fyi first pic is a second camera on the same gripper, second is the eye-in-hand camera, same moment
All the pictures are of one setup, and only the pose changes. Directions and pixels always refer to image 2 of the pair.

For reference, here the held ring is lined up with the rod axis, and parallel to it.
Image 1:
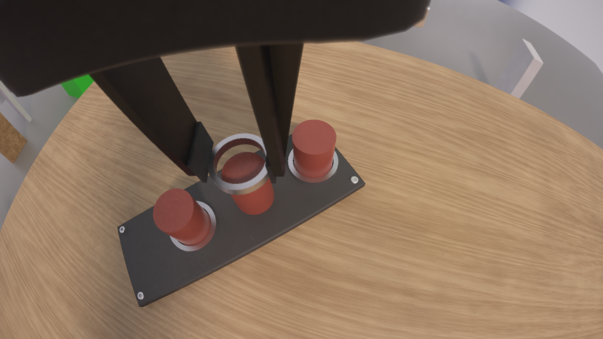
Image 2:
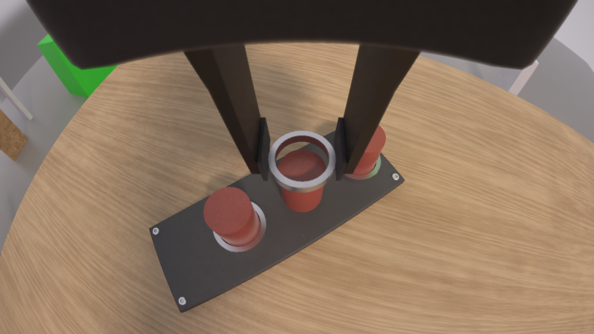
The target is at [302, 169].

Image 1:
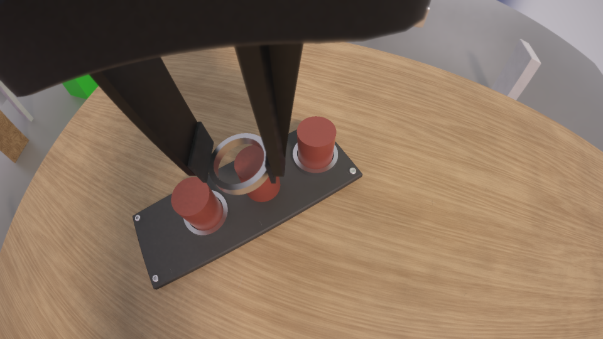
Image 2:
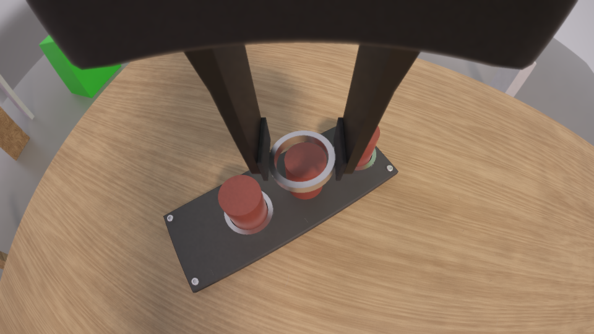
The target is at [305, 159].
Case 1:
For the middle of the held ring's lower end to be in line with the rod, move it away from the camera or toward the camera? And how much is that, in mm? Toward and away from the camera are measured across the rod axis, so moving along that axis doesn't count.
14 mm away
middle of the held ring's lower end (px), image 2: [302, 163]
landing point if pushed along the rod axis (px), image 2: [302, 179]
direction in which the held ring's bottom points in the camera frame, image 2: [0.12, 0.50, 0.86]
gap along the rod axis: 18 mm

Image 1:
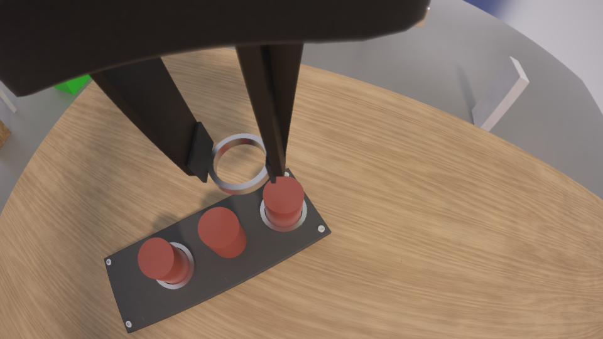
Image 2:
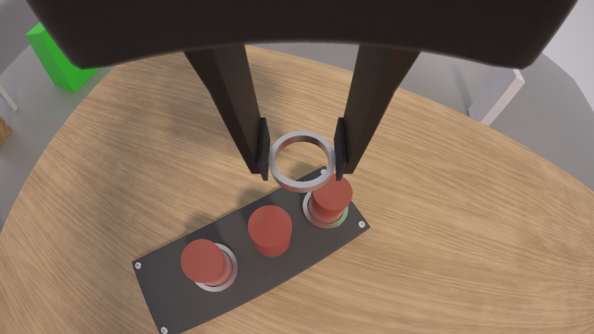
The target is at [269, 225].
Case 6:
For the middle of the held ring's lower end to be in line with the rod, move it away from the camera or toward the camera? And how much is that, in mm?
24 mm toward
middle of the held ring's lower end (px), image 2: [302, 163]
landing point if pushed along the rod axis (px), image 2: [297, 188]
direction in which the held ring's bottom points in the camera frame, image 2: [0.00, 0.51, 0.86]
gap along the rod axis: 29 mm

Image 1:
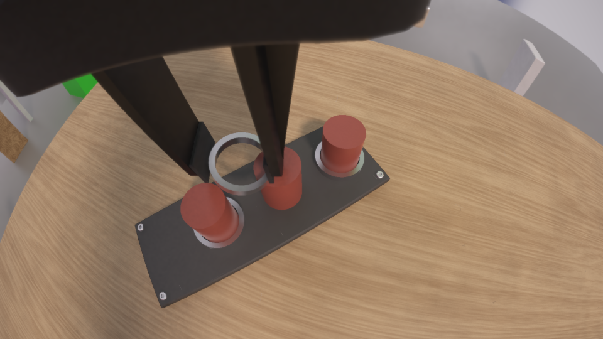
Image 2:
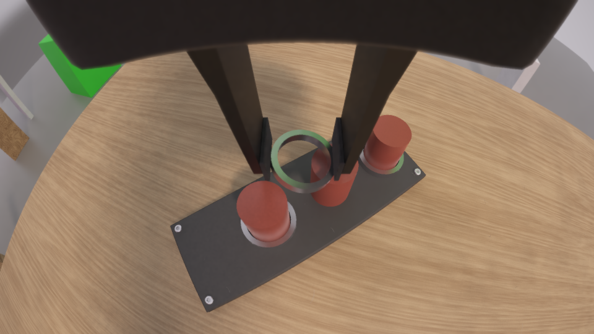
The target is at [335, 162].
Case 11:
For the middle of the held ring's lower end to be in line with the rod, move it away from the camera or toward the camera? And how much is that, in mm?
5 mm away
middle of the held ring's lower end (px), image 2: [302, 162]
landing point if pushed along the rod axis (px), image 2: [302, 168]
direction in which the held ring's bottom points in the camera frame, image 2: [-0.21, 0.44, 0.87]
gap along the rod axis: 5 mm

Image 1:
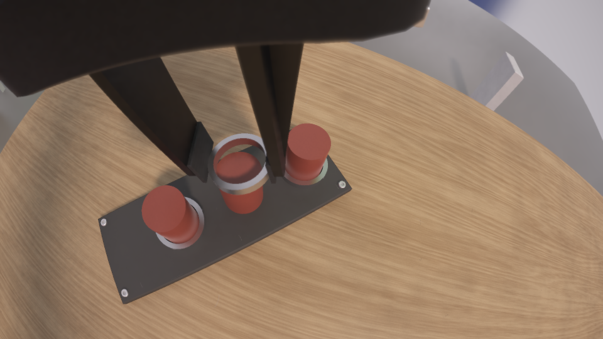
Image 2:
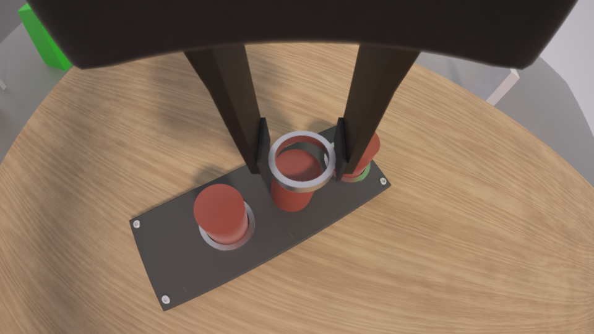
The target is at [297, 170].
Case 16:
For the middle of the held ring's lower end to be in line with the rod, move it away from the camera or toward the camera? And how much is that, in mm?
2 mm toward
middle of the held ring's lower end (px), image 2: [302, 163]
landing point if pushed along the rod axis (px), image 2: [300, 167]
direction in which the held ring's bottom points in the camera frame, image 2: [0.00, 0.51, 0.86]
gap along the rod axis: 4 mm
